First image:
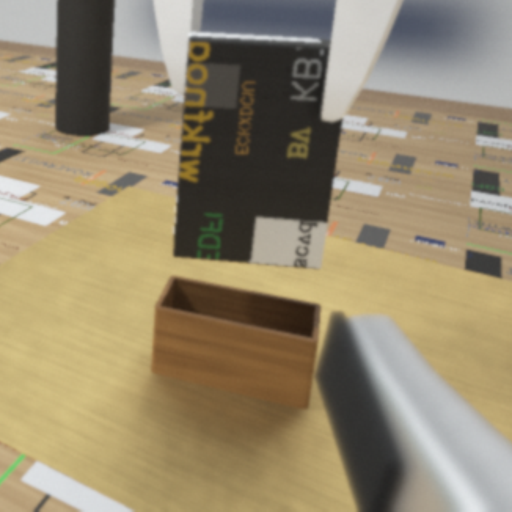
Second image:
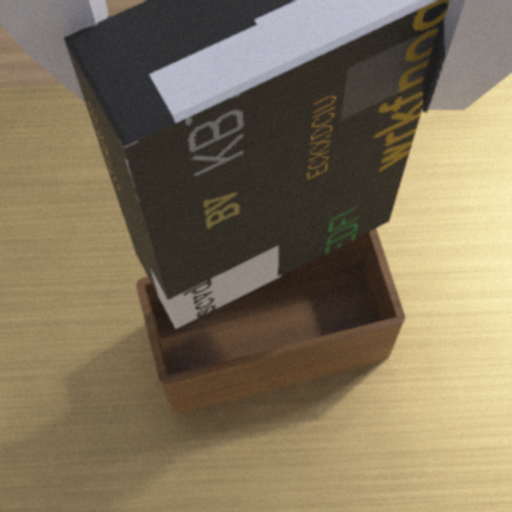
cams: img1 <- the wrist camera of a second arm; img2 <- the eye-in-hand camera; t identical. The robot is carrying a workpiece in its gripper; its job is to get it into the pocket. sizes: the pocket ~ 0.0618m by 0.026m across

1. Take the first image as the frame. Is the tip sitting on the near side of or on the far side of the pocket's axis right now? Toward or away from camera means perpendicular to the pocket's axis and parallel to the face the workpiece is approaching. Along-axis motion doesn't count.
near side
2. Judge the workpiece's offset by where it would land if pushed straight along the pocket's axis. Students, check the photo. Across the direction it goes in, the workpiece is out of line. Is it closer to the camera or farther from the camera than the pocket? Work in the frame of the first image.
Closer
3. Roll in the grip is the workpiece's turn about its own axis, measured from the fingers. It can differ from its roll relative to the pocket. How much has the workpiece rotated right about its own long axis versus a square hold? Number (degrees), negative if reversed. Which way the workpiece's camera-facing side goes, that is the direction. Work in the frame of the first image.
29
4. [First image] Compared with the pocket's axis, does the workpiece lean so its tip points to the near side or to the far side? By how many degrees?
1 degree to the near side
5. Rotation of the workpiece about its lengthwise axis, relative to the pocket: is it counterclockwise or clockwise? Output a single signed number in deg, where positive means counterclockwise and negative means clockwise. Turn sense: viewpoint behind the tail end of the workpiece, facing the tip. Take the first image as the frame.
13
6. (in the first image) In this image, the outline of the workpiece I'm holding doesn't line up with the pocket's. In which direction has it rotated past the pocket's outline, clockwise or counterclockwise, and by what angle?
Counterclockwise, 13°.
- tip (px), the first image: (243, 252)
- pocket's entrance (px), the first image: (238, 305)
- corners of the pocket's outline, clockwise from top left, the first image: (174, 277), (315, 305), (313, 338), (159, 306)
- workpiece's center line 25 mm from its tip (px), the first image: (249, 194)
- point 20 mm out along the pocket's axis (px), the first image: (243, 263)
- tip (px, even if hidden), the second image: (263, 239)
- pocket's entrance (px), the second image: (270, 300)
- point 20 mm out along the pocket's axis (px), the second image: (270, 271)
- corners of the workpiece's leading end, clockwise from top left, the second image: (141, 257), (344, 157), (384, 221), (177, 325)
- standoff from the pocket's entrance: 28 mm
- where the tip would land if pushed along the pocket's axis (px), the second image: (263, 282)
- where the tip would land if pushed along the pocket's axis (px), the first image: (237, 312)
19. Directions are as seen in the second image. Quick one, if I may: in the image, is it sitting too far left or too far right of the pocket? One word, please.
left
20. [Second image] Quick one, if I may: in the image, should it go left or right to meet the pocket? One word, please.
right
